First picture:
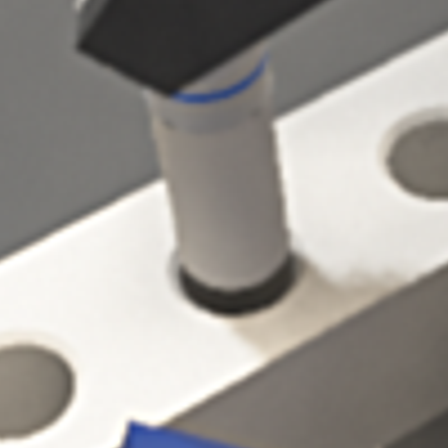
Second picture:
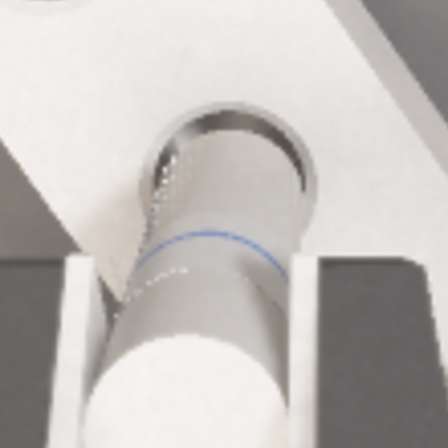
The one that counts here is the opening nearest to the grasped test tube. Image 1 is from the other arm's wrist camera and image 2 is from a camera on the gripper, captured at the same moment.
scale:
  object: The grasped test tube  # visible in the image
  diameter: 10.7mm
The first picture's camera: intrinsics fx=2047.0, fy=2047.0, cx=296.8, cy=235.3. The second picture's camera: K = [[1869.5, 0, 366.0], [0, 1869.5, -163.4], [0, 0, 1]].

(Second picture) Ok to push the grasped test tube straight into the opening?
Yes. It's lined up and straight, so push it straight in.
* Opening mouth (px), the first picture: (236, 264)
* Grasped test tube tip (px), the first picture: (235, 249)
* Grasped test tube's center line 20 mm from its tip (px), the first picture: (210, 95)
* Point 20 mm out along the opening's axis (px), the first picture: (211, 113)
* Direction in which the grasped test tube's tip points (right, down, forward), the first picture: [0.09, 0.67, 0.73]
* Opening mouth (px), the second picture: (228, 188)
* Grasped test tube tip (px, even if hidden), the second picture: (231, 196)
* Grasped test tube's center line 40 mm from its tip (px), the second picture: (189, 424)
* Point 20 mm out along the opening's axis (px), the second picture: (210, 280)
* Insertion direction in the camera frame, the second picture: [-0.02, -0.11, 0.99]
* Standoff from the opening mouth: 1.8 mm
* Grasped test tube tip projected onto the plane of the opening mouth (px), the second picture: (232, 189)
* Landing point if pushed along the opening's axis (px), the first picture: (237, 262)
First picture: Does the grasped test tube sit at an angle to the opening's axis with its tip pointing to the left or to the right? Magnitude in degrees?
0°
